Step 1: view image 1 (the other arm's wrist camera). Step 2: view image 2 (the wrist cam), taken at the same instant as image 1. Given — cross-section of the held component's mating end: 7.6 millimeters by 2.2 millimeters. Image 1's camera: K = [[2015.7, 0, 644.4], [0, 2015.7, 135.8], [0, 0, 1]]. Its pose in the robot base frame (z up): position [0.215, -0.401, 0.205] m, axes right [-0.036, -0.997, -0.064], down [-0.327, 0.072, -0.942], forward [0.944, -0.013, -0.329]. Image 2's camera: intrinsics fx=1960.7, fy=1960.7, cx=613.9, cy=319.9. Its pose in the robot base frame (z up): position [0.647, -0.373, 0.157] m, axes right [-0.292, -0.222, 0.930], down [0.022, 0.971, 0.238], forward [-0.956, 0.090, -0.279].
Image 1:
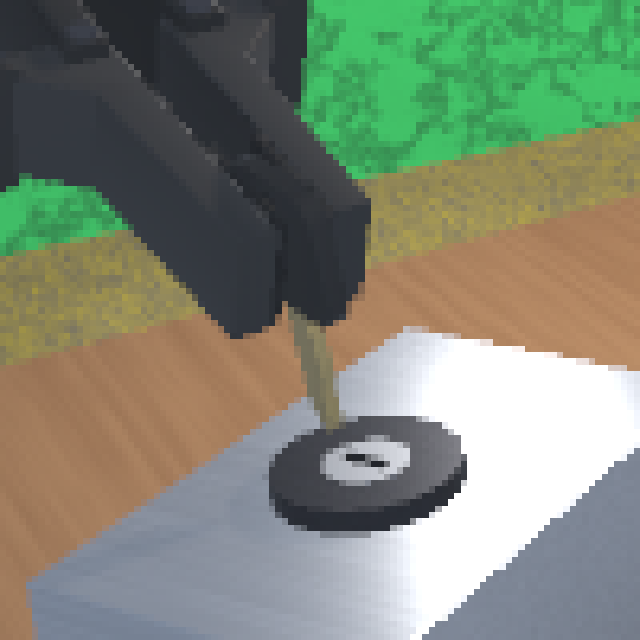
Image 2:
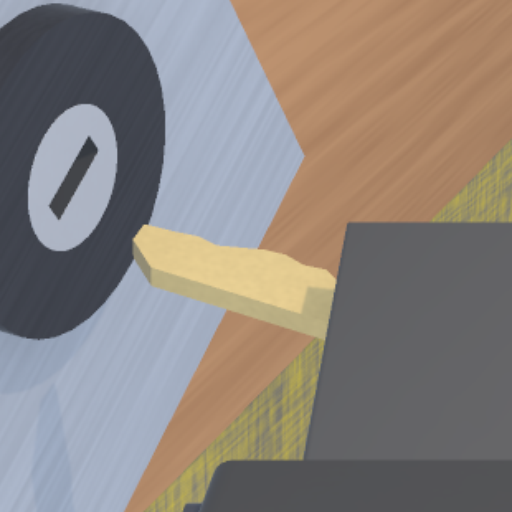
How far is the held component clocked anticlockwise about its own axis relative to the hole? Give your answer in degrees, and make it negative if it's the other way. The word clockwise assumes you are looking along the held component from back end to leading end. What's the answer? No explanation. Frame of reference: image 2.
-21

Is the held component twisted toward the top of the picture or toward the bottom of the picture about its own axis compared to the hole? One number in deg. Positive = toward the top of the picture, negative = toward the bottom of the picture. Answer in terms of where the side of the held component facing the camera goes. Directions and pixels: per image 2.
21

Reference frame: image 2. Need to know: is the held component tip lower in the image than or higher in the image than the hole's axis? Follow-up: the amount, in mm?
Lower, 4.1 mm

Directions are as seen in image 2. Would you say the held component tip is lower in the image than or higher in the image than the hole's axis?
Lower

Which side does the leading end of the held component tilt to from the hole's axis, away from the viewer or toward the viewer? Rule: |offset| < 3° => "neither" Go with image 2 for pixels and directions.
Toward

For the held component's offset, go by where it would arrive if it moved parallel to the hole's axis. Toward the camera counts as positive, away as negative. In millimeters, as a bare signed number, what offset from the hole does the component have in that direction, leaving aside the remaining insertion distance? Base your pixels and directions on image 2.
-1.4

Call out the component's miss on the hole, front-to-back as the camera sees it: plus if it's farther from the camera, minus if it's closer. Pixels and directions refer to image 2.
+1.4 mm
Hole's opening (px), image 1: [366, 460]
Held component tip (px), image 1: [333, 423]
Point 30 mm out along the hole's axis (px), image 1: [344, 280]
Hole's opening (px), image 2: [73, 177]
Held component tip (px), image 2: [138, 241]
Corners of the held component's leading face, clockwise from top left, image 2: [144, 224], [144, 242], [133, 257], [132, 239]
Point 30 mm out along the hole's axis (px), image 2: [370, 253]
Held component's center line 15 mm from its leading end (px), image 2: [294, 289]
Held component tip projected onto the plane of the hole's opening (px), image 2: [70, 223]
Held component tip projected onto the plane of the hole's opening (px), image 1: [338, 466]

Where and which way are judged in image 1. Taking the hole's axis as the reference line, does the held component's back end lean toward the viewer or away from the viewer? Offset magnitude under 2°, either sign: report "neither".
Toward
